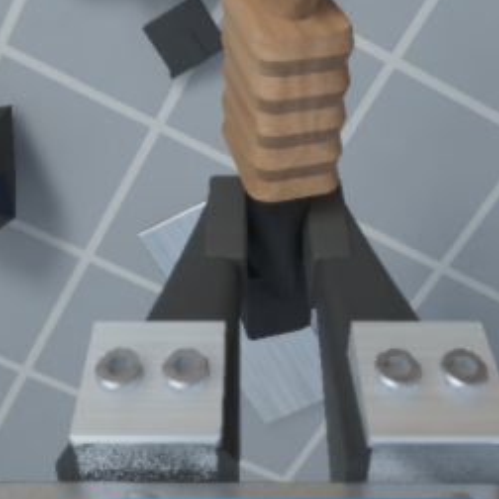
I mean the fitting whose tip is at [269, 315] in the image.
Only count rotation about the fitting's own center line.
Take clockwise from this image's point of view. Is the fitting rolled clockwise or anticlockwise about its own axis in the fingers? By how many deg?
Anticlockwise, 15°
